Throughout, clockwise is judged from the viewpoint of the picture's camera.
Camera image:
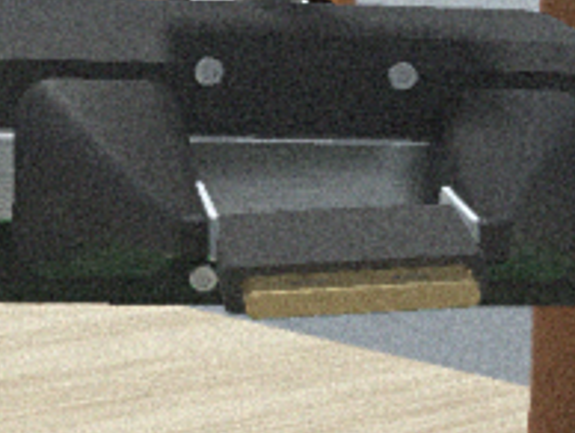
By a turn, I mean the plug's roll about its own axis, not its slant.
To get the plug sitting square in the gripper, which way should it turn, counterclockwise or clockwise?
clockwise
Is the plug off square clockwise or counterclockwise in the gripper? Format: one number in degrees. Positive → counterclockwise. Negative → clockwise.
4
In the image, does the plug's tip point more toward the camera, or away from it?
toward
